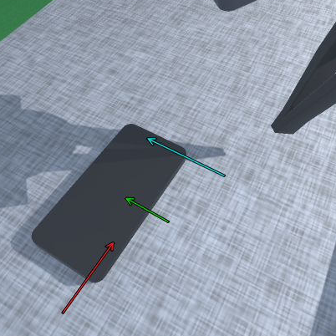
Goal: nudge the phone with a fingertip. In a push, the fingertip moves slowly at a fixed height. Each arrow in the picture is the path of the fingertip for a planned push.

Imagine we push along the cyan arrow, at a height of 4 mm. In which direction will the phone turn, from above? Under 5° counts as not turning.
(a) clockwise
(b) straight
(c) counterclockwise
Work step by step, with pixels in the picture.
The push goes from [224, 175] to [148, 138].
In the picture, it goes mostly left.
The center of mass is at [115, 193].
The push's line passes above the center of mass.
Pushing left, above the center of mass, turns it counterclockwise.
Answer: c
